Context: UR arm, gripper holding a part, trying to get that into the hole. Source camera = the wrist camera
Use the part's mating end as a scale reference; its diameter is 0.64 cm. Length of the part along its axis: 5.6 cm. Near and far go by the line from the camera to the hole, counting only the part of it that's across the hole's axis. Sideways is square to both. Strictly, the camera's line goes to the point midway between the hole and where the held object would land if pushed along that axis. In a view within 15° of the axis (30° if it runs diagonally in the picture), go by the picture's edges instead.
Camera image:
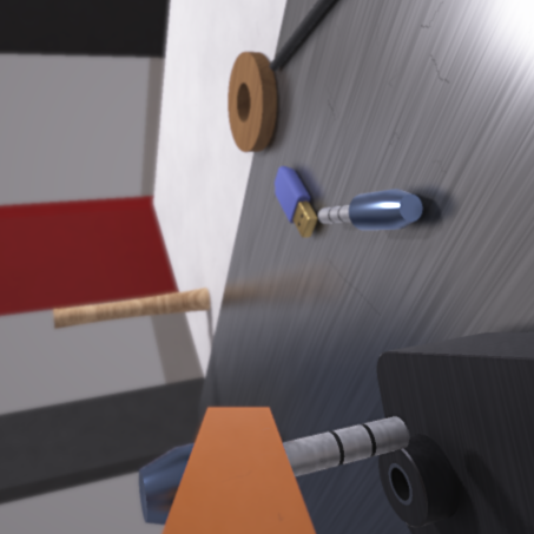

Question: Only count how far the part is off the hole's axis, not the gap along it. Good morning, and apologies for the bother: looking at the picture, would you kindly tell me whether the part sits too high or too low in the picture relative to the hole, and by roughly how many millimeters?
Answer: Too high, by 9.7 mm
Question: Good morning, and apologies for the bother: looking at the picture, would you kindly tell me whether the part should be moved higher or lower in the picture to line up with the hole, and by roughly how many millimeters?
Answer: Lower, by 9.7 mm
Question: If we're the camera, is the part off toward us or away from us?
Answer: toward us
